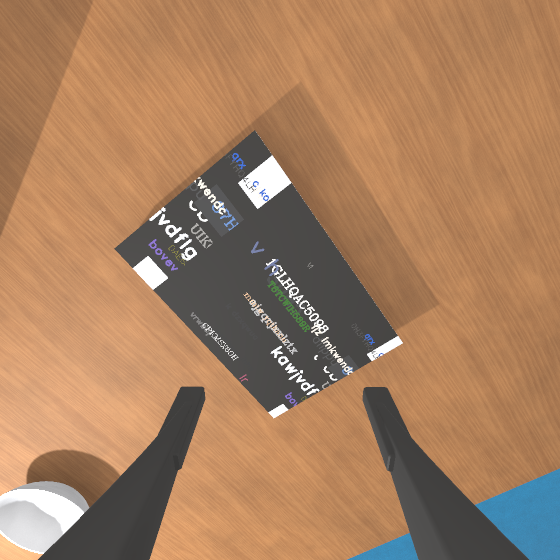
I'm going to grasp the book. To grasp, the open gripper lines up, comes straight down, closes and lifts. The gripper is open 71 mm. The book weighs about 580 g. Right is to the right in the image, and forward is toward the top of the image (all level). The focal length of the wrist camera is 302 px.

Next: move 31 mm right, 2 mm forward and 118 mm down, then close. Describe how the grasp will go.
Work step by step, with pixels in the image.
Open fingertips: (277, 292) and (364, 292)
Their height above the table: 31 mm
Way in: clear.
Between the pads: nothing. They close 7 mm short of it.
Answer: The fingers miss it, and close on air.
